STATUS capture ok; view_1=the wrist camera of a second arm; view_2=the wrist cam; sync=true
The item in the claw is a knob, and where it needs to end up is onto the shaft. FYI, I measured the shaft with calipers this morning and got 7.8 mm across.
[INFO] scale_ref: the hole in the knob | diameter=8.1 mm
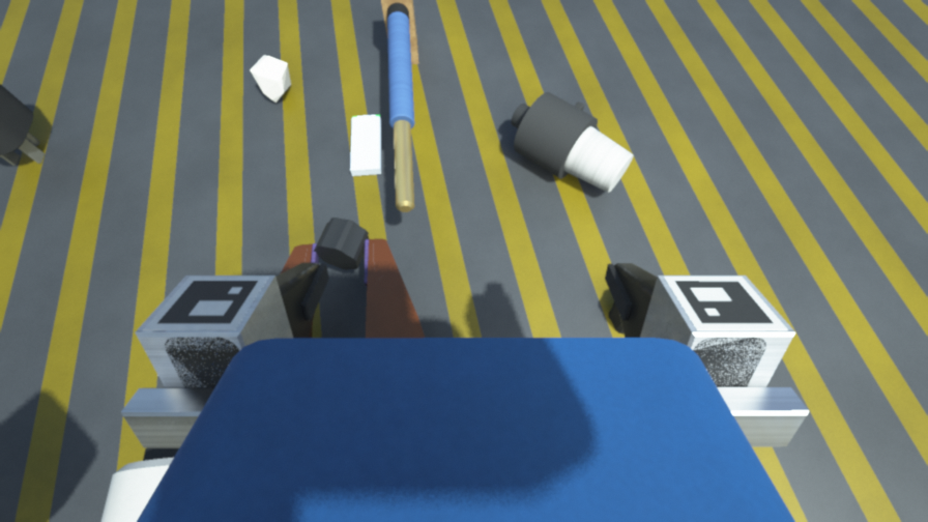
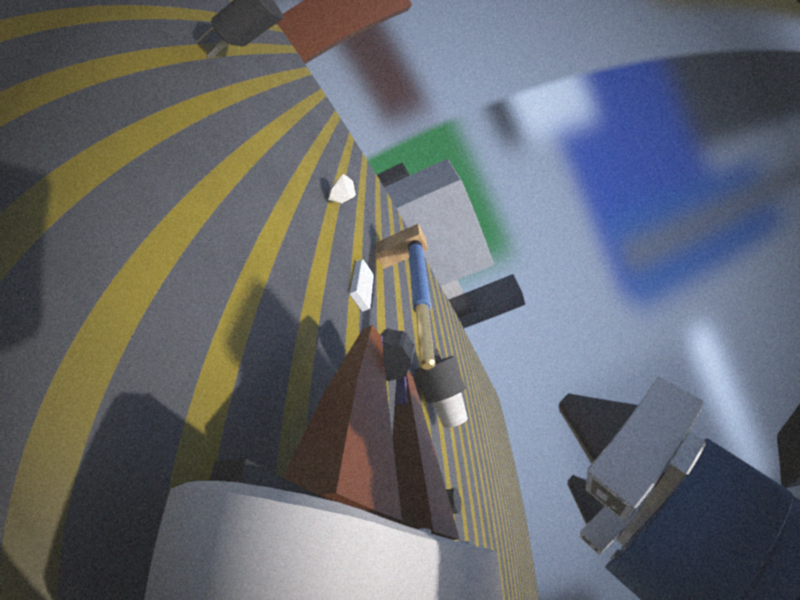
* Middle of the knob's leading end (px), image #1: [349, 230]
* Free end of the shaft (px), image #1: [405, 209]
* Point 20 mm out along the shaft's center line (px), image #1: [406, 251]
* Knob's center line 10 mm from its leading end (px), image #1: [340, 249]
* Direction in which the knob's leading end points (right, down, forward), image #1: [0.25, -0.86, 0.45]
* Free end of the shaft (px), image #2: [427, 366]
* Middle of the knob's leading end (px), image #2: [393, 346]
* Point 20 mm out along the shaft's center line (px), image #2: [430, 398]
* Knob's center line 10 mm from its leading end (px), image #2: [390, 357]
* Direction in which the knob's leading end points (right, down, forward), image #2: [0.15, -0.33, 0.93]
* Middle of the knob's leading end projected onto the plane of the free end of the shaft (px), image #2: [393, 340]
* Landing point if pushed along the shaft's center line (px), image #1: [349, 221]

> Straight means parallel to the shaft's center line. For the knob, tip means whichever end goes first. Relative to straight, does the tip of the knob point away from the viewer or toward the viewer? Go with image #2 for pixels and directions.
away

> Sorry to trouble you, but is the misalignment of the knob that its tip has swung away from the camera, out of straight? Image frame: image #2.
Yes

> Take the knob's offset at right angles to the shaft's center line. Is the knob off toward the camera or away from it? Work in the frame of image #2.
toward

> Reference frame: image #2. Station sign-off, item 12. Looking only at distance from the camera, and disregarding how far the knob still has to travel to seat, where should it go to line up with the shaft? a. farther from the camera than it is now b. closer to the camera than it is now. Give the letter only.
a
